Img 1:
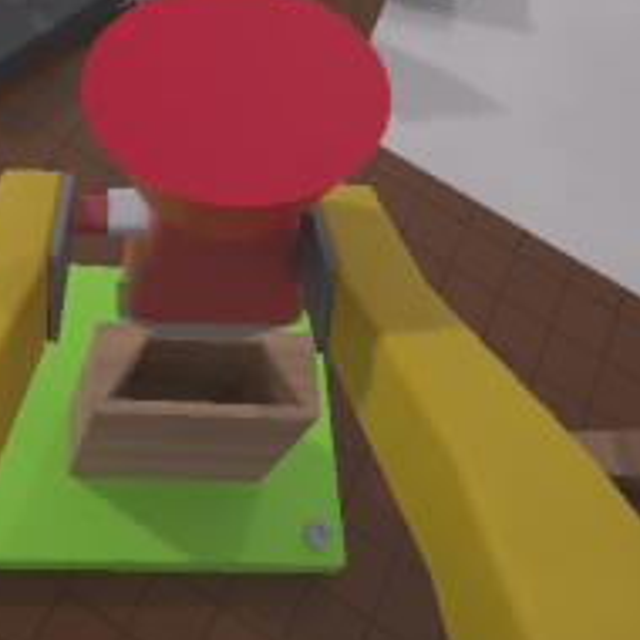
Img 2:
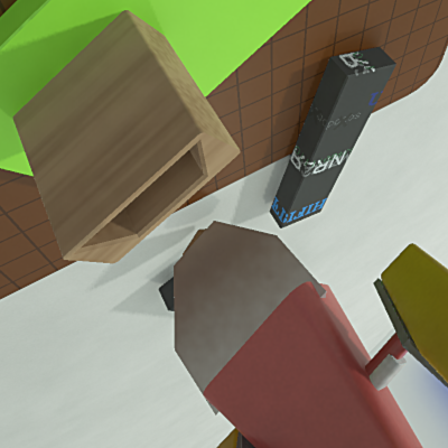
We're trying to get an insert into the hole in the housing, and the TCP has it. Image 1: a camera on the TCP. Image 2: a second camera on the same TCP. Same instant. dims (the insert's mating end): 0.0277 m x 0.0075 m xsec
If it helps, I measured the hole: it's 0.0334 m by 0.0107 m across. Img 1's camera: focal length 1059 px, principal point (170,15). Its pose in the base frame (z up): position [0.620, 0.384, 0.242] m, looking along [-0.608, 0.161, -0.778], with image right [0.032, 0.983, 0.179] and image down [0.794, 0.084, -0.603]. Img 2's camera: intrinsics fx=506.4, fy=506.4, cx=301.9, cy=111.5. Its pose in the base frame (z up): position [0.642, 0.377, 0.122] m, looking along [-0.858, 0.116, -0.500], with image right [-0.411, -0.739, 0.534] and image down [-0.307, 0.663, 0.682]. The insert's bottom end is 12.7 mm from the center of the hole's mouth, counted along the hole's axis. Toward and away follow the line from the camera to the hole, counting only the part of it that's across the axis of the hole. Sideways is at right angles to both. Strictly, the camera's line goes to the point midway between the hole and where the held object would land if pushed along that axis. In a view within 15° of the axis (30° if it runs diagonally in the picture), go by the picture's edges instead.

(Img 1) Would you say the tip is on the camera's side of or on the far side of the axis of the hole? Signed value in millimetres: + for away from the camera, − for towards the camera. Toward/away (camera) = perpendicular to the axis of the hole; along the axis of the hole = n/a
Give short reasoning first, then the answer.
Img 1: tip at (204,328), hole at (207,370)
Img 2: tip at (198,244), hole at (155,203)
Let g be the gap along the axis, d the offset away from img 1's camera, and s the offset to the right in img 1
s ≈ -3.8 mm
In img 1 it looks 5.2 mm out along the axis: 0.39 g + 0.92 d + 0.02 s = 5.2
In img 2 it looks 11.2 mm out along the axis: 0.86 g + 0.5 d - 0.02 s = 11.2
Solving: g = 12.7 mm, d = 0.3 mm
Answer: 0.3
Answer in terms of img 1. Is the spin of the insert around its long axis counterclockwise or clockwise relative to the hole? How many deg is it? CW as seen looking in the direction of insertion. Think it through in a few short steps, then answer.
Across its tip, its midline runs from (169,327) to (239,329)
Matched to the hole, that would run from (169,328) to (239,328)
So it's rolled about 2° clockwise
Answer: clockwise, 2 degrees
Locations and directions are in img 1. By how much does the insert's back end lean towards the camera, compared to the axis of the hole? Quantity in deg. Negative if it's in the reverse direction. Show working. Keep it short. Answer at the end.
Tip at (204,328)
50 mm back along its center line: (223,182)
If it were straight, that would be at (285,181)
The difference has a component of 30.0 px towards the camera
At about 6.74 px/mm, that's 30.0 / 6.74 = 4.5 mm
Its back end leans asin(4.5 / 50) = 5° that way, so its tip points away from the camera
Answer: 5
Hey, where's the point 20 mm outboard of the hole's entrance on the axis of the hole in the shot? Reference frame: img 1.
(234,326)
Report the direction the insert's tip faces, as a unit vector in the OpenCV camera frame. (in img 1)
[-0.02, 0.60, 0.80]
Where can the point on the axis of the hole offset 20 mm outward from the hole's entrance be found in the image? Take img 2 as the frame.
(196,284)
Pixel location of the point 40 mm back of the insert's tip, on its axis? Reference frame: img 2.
(332,420)
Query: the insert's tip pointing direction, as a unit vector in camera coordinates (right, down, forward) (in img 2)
[-0.64, -0.57, 0.52]
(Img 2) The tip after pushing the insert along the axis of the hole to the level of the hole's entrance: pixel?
(172,195)
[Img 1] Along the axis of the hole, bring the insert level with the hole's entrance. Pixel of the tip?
(189,356)
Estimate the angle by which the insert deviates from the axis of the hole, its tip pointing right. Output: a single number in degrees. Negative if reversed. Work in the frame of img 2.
-8
